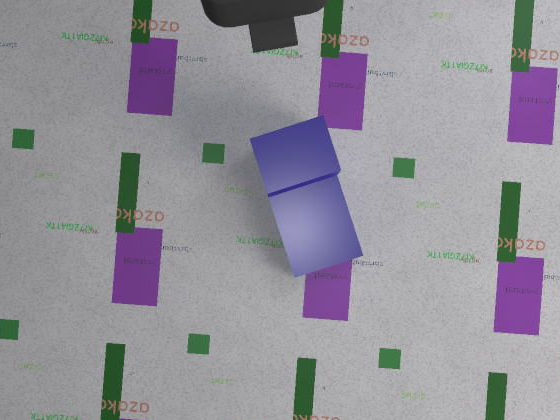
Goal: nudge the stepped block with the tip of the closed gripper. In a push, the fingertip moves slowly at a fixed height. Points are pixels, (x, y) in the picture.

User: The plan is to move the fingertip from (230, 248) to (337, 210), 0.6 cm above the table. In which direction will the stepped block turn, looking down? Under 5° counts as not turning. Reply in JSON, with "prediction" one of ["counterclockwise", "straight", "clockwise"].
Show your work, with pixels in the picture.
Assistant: In the picture, it goes mostly right.
The center of mass is at (301, 182).
The push's line passes below the center of mass.
Pushing right, below the center of mass, turns it counterclockwise.
Answer: {"prediction": "counterclockwise"}
